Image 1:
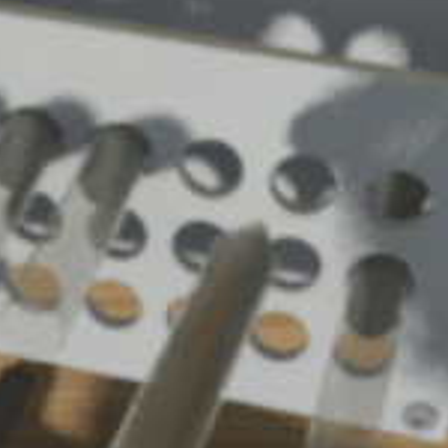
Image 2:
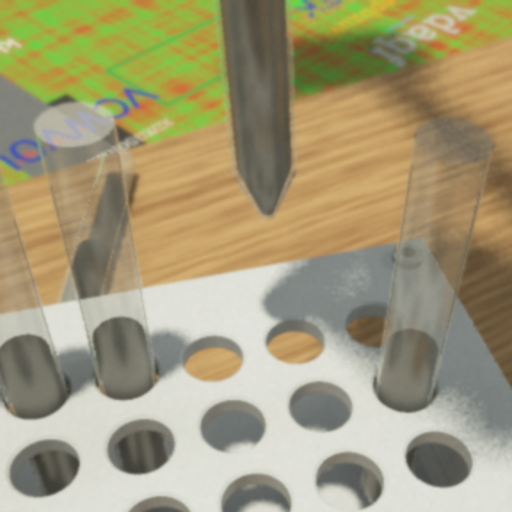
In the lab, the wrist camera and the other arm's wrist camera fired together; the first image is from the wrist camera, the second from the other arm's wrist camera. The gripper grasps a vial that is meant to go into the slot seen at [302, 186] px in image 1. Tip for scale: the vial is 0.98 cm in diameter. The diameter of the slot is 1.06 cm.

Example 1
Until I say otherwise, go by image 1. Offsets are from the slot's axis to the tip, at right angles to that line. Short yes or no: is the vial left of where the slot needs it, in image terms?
Yes

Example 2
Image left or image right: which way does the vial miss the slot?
Image left

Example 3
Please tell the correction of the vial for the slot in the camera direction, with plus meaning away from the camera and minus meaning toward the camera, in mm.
+6 mm

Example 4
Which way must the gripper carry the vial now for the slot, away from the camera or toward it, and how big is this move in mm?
Away from the camera, 6 mm.

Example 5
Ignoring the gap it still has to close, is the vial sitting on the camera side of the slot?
Yes

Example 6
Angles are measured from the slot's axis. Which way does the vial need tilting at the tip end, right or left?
Left
